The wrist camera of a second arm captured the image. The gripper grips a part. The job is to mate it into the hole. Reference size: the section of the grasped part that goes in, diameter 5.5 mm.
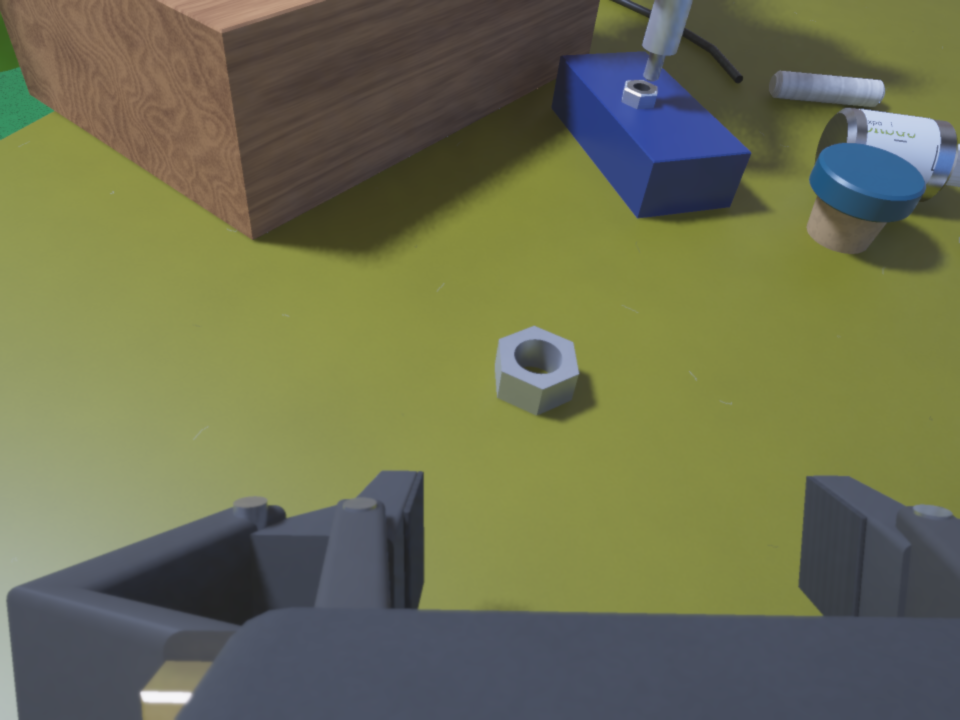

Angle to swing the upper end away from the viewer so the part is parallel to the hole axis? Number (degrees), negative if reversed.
-0.7

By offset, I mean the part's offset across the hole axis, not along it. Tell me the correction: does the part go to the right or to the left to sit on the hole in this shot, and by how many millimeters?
To the left, 2 millimeters

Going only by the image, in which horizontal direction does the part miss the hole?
Rightward

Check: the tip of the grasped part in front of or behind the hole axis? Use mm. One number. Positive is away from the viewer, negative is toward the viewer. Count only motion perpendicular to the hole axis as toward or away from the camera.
2
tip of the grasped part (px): [650, 79]
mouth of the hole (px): [641, 87]
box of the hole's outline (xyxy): [633, 83, 650, 91]
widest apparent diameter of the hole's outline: 17 px
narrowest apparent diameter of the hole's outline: 7 px
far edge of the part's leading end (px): [650, 76]
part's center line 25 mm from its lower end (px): [672, 5]
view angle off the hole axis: 66.3°
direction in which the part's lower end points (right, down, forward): [-0.12, 0.70, 0.71]
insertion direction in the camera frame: [-0.10, 0.70, 0.71]
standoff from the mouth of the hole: 3 mm
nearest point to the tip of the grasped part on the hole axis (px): [643, 79]
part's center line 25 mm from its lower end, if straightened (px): [670, 5]
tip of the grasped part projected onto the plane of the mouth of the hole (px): [648, 86]
